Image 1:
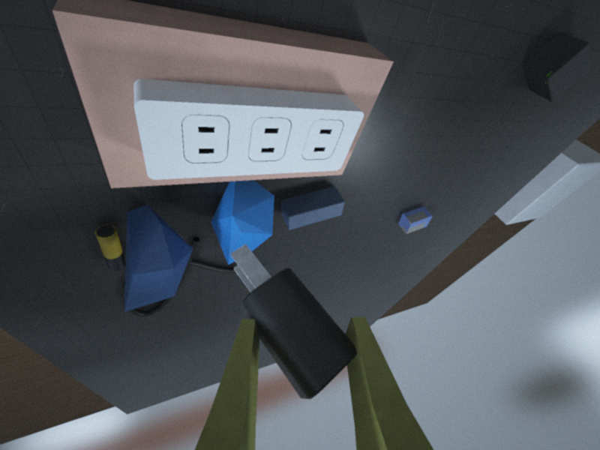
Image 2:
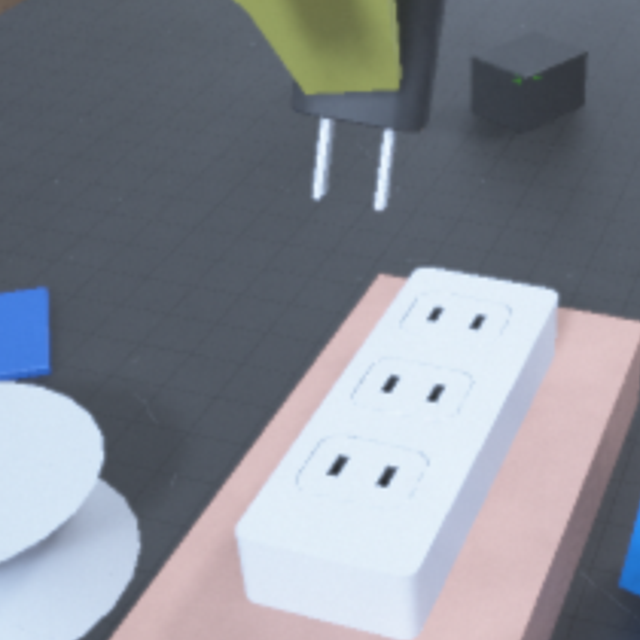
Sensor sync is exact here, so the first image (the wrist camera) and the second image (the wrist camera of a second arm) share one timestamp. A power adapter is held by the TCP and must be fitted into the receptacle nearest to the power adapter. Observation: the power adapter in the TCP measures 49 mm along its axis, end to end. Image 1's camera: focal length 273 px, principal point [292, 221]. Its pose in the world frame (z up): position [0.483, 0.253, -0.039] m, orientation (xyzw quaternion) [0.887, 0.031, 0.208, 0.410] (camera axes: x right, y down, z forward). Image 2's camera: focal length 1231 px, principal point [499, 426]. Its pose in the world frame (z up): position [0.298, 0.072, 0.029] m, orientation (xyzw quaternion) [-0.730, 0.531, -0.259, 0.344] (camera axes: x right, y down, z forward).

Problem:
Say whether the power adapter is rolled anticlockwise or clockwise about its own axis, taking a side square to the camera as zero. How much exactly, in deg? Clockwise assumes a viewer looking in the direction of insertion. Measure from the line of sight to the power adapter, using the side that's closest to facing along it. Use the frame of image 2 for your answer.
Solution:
clockwise, 9°

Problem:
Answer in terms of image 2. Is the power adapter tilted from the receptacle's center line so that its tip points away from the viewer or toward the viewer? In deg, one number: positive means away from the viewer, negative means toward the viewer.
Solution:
-17

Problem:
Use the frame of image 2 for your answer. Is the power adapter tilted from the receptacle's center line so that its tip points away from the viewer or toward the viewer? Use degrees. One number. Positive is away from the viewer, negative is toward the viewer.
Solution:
-17

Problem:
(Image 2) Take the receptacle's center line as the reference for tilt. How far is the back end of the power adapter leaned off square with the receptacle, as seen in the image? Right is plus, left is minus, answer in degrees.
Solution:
11°

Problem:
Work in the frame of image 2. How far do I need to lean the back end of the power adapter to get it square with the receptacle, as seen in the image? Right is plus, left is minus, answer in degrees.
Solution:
-11°

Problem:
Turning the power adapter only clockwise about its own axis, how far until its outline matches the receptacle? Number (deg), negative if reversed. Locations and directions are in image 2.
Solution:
12
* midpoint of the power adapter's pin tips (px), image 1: [239, 256]
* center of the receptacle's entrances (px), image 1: [206, 140]
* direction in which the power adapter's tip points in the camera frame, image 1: [-0.63, -0.69, 0.37]
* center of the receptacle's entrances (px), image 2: [362, 470]
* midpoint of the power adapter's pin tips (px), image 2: [350, 202]
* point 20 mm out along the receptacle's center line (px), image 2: [357, 405]
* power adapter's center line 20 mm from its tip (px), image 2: [362, 103]
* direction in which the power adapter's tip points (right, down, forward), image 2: [-0.16, 0.92, 0.34]
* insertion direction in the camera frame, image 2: [-0.01, 0.78, 0.63]
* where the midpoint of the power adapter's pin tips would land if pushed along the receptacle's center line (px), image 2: [369, 471]
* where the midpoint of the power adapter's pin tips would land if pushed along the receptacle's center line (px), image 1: [207, 143]
